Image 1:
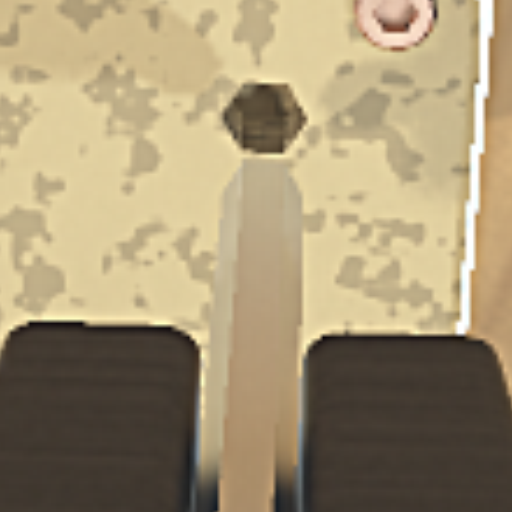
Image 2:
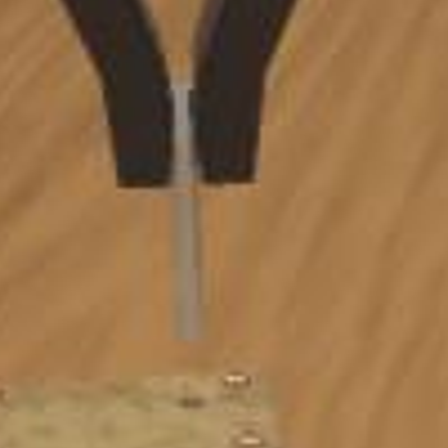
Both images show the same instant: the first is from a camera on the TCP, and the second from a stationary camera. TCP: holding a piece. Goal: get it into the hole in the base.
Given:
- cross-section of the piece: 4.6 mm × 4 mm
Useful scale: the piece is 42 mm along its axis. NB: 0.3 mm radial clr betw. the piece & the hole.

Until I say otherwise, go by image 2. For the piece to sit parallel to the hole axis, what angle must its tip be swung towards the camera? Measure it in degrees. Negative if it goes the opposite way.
0

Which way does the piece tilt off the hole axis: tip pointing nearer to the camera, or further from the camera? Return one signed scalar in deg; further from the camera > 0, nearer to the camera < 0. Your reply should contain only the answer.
0

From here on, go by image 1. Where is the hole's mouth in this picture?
[264, 118]

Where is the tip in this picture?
[262, 191]

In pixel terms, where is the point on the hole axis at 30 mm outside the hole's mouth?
[253, 352]

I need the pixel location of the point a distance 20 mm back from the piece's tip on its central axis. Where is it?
[253, 362]

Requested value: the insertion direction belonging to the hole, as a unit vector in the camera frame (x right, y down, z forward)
[-0.01, -0.38, 0.93]

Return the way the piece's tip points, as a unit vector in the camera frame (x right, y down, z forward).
[0.00, -0.38, 0.93]

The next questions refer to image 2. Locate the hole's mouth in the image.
[193, 401]

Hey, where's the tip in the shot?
[191, 339]

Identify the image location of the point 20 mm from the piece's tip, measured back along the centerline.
[185, 222]

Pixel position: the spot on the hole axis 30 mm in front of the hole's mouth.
[186, 228]

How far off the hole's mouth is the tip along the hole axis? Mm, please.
11 mm

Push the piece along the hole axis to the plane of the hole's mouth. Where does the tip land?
[193, 401]

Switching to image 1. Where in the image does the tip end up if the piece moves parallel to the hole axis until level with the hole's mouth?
[266, 117]
